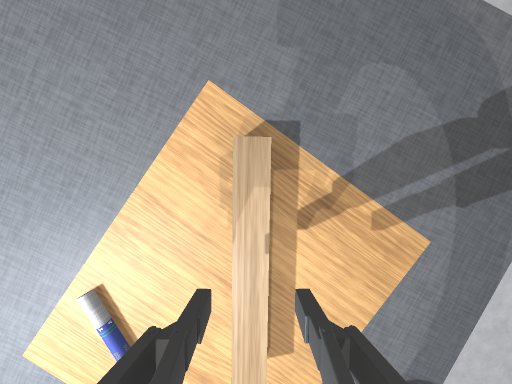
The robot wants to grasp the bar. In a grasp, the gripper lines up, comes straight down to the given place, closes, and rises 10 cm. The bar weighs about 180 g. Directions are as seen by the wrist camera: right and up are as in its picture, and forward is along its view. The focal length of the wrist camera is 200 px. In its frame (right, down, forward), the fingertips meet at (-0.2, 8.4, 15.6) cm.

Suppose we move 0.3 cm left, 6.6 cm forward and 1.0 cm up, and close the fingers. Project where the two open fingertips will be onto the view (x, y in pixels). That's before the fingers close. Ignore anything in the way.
(222, 258) and (281, 258)

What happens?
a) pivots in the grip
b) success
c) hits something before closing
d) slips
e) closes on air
b
